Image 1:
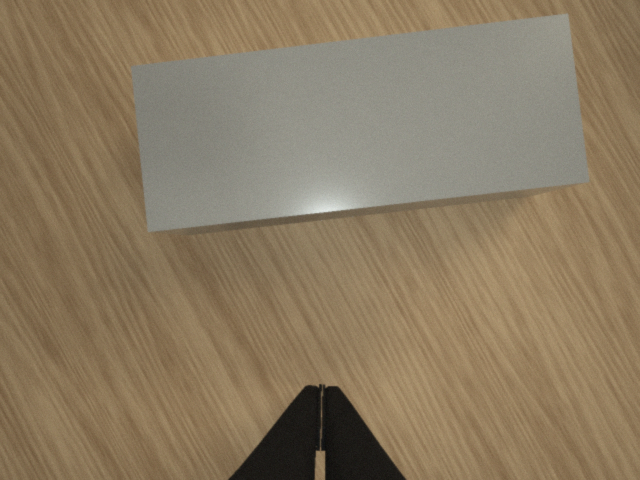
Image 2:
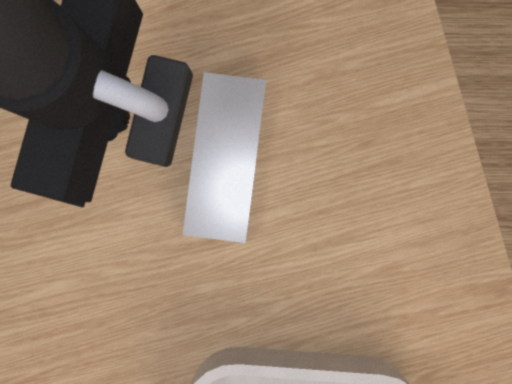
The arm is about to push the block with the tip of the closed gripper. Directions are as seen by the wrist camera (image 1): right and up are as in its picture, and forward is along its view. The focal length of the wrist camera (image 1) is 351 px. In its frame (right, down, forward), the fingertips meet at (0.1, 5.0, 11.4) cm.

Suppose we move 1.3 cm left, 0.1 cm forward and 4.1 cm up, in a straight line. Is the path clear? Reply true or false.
true

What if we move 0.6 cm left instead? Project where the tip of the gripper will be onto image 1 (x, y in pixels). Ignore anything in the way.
(302, 393)
